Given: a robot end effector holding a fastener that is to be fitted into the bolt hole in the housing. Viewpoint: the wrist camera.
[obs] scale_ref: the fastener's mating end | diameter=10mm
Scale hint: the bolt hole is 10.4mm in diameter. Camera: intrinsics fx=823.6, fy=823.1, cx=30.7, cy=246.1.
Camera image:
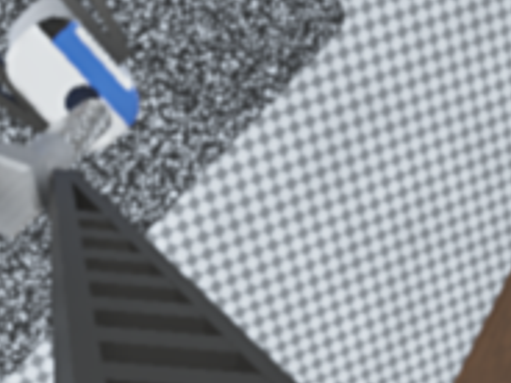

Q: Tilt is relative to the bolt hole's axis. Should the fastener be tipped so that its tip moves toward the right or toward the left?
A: Its tip should move toward the left.
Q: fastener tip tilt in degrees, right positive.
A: 19.6
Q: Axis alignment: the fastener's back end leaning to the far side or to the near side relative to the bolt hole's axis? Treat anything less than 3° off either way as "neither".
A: near side
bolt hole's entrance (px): (82, 102)
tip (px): (94, 117)
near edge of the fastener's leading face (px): (91, 99)
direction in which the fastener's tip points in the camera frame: [0.35, -0.37, 0.86]
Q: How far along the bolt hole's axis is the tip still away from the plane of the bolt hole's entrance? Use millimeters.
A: Can't tell exactly from nearly end-on: probably 0 to 19 mm. A side view would settle it.
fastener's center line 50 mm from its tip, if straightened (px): (111, 184)
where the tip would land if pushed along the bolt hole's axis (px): (91, 106)
